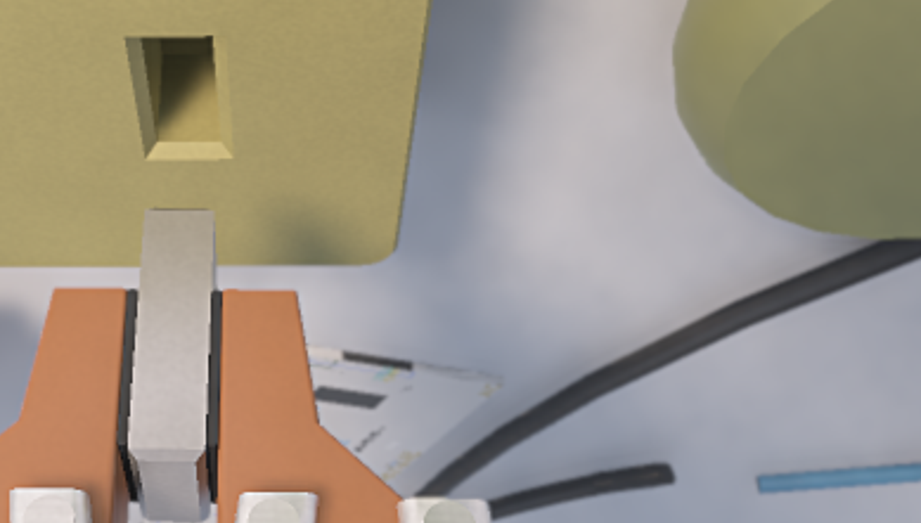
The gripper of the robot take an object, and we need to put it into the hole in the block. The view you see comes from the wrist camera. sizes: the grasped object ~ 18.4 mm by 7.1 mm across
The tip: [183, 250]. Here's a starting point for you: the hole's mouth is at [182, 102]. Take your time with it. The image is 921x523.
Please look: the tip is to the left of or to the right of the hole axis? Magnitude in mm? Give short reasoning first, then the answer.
Tip at [183, 250], hole at [182, 102]
Gap along the axis ≈ 17.3 mm
Pushed straight in, it lands at [189, 122]
Its miss has a component of 7.6 px to the right
Scale that way ≈ 8.79 px/mm
Offset = 7.6 / 8.79 = 0.9 mm
So: 0.9 mm right
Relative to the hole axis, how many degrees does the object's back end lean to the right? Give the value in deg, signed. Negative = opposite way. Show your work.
Tip at [183, 250]
20 mm back along its center line: [174, 420]
If it were straight, that would be at [176, 420]
The difference has a component of 1.5 px to the left
At about 9.99 px/mm, that's 1.5 / 9.99 = 0.2 mm
Its back end leans asin(0.2 / 20) = 1° that way, so its tip points to the right
So: -1
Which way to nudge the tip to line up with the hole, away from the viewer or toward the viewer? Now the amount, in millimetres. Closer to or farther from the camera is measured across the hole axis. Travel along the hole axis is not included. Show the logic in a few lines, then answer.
Tip at [183, 250], hole at [182, 102]
Gap along the axis ≈ 17.3 mm
Pushed straight in, it lands at [189, 122]
Its miss has a component of 20.5 px away from the viewer
Scale that way ≈ 5.43 px/mm
Offset = 20.5 / 5.43 = 3.8 mm
So: 3.8 mm toward
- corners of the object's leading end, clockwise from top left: [154, 207], [206, 208], [210, 289], [163, 288]
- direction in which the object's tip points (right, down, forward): [0.03, -0.86, 0.50]
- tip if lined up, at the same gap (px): [176, 231]
